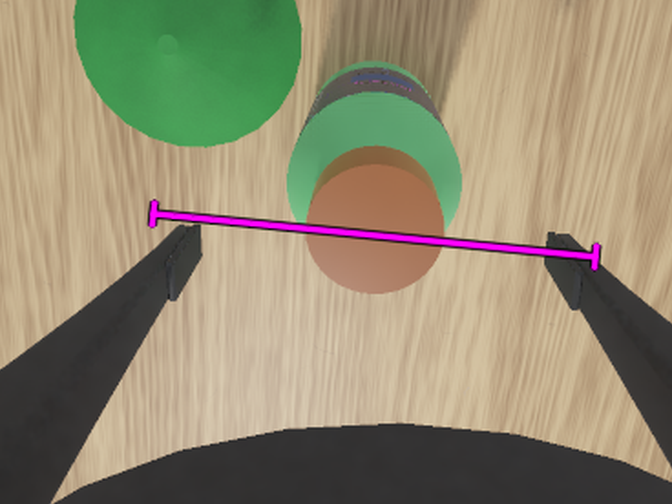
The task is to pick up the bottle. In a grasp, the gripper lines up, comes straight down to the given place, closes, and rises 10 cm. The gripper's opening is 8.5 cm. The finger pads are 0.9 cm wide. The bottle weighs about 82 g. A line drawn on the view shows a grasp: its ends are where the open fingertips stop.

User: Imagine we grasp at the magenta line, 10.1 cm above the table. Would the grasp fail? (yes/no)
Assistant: yes
